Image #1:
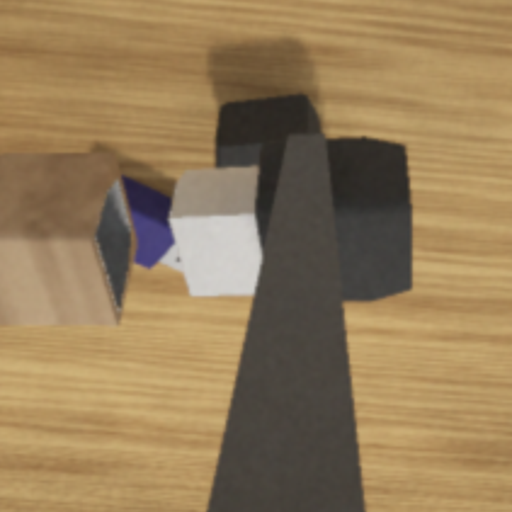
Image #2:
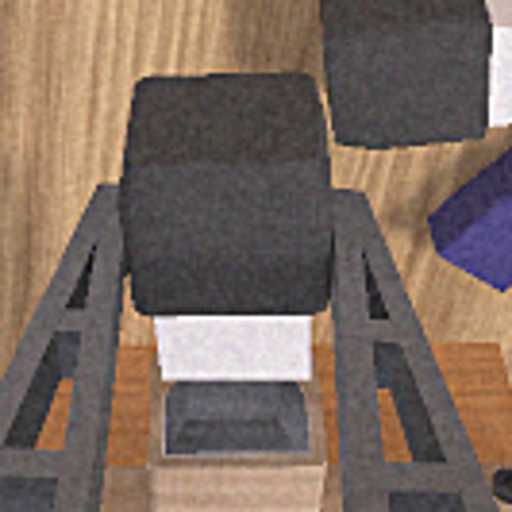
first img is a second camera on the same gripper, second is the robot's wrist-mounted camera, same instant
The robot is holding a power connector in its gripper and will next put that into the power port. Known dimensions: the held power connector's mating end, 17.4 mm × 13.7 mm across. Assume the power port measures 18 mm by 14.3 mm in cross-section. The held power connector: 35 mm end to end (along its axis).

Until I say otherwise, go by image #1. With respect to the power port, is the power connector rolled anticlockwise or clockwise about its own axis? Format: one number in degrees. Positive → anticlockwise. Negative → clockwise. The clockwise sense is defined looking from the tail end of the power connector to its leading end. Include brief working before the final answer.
Across its leading end, its midline runs from (175, 186) to (195, 264)
Matched to the power port, that would run from (174, 188) to (195, 262)
So it's rolled about 3° clockwise
Answer: -3
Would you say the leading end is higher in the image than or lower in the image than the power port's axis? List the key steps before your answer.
Leading end at (185, 227), power port at (116, 240)
Gap along the axis ≈ 10.7 mm
Pushed straight in, it lands at (119, 227)
Its miss has a component of 12.9 px toward the top of the picture
Scale that way ≈ 6.34 px/mm
Offset = 12.9 / 6.34 = 2.0 mm
Answer: higher
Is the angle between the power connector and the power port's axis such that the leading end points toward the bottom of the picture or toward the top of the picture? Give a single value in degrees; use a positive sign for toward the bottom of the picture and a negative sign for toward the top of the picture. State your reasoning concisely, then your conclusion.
Leading end at (185, 227)
30 mm back along its center line: (376, 219)
If it were straight, that would be at (376, 227)
The difference has a component of 8.0 px toward the top of the picture
At about 6.45 px/mm, that's 8.0 / 6.45 = 1.2 mm
Its tail end leans asin(1.2 / 30) = 2° that way, so its leading end points toward the bottom of the picture
Answer: 2
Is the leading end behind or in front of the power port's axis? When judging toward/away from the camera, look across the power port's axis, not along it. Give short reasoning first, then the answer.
Image #1: leading end at (185, 227), power port at (116, 240)
Image #2: leading end at (236, 335), power port at (235, 405)
Let g be the gap along the axis, d the offset away from image #1's camera, and s the offset downward in image #1
s ≈ -2.0 mm
In image #1 it looks 10.7 mm out along the axis: 0.97 g + 0.26 d = 10.7
In image #2 it looks -0.3 mm across the axis (right is positive): 0.7 d + 0.71 s = -0.3
Solving: g = 10.6 mm, d = 1.6 mm
Answer: behind
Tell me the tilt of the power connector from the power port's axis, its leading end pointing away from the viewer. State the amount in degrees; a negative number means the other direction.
3
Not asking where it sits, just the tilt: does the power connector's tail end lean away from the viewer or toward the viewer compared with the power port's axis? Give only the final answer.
toward
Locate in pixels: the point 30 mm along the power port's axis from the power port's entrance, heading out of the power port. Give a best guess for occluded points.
(307, 240)
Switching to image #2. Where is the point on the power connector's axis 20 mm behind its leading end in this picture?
(229, 220)
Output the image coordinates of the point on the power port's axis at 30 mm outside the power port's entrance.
(242, 240)
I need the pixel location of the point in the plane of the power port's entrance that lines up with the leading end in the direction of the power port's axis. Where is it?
(234, 388)
